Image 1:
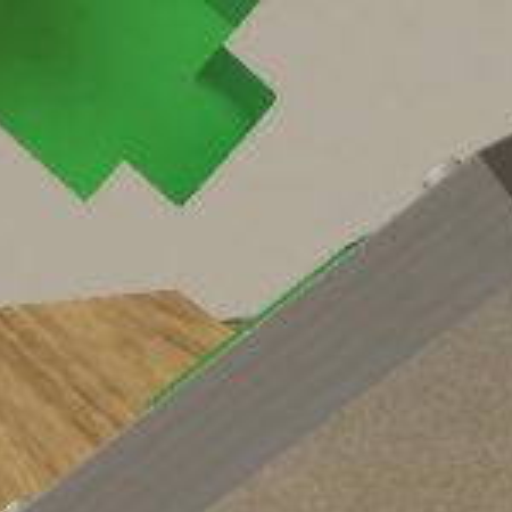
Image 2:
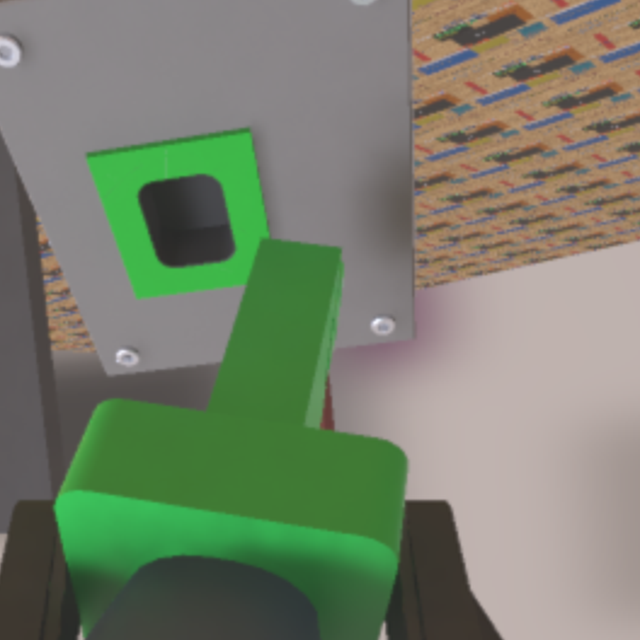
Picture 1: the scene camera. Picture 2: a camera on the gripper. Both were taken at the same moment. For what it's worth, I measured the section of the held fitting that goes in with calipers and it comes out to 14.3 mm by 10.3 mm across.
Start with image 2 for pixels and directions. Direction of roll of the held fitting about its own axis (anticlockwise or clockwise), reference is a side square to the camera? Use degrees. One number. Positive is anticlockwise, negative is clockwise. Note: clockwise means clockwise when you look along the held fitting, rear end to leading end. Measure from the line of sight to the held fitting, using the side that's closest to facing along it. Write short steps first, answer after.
Across its leading end, its midline runs from [269, 288] to [339, 297]
Square to the camera, that would run from [269, 284] to [338, 301]
So it's rolled about 7° anticlockwise
Final answer: 7
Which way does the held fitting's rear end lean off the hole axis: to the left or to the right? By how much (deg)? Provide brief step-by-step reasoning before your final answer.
Leading end at [304, 293]
50 mm back along its center line: [231, 586]
If it were straight, that would be at [324, 620]
The difference has a component of 93.6 px to the left
At about 9.49 px/mm, that's 93.6 / 9.49 = 9.9 mm
Its rear end leans asin(9.9 / 50) = 11° that way, so its leading end points to the right
Final answer: left, 11 degrees
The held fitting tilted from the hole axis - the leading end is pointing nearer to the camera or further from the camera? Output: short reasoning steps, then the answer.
If it were straight, the held fitting would be seen about 44° from end-on
It's seen about 38° from end-on
Its rear end leans 44 - 38 = 6° nearer to the camera, so its leading end points further from the camera
Final answer: further
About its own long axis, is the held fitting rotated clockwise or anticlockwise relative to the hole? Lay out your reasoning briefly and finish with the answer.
Across its leading end, its midline runs from [269, 288] to [339, 297]
Matched to the hole, that would run from [269, 293] to [339, 292]
So it's rolled about 10° clockwise
Final answer: clockwise
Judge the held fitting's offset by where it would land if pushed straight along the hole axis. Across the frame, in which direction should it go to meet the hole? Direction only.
left
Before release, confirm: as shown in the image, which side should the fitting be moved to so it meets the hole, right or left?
Left
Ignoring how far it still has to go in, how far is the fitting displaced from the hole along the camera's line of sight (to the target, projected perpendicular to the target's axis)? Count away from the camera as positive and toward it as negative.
-2.7 mm
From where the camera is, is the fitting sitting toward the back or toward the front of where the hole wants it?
front
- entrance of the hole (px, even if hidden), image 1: [276, 308]
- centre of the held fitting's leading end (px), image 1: [229, 153]
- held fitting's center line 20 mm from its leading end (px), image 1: [97, 35]
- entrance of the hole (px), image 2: [188, 223]
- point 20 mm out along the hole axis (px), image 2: [184, 318]
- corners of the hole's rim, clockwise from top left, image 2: [134, 185], [217, 172], [237, 259], [161, 269]
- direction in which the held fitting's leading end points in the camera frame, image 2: [0.20, -0.75, 0.63]
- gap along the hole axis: 18.1 mm
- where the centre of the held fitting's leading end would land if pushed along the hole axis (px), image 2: [298, 207]
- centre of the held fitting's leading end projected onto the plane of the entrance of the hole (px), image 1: [323, 281]
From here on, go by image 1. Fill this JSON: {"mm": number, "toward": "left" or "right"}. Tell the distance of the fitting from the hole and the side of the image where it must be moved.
{"mm": 5.7, "toward": "left"}
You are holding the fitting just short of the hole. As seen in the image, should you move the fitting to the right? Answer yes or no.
No
